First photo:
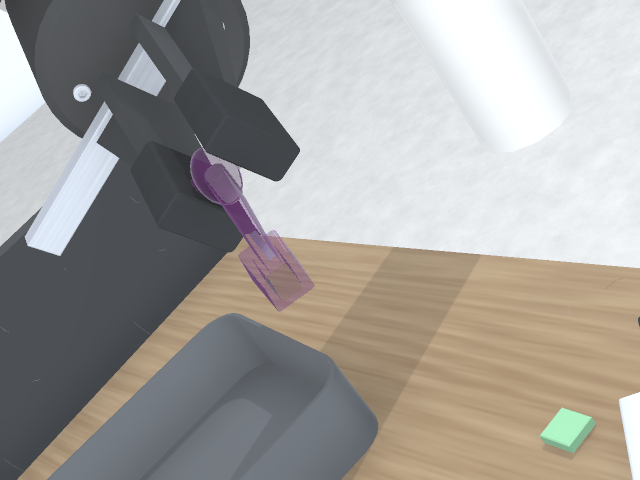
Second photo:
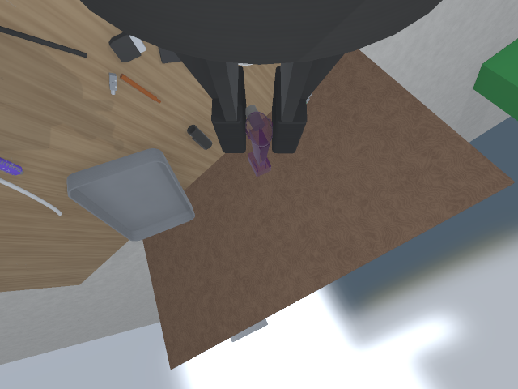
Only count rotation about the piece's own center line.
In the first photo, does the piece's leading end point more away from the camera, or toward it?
Toward

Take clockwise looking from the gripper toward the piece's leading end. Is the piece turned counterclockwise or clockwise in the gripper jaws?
Counterclockwise

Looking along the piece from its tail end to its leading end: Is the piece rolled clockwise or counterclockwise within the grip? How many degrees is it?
26° counterclockwise

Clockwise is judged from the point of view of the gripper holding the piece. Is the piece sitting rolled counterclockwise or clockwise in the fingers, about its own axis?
Counterclockwise
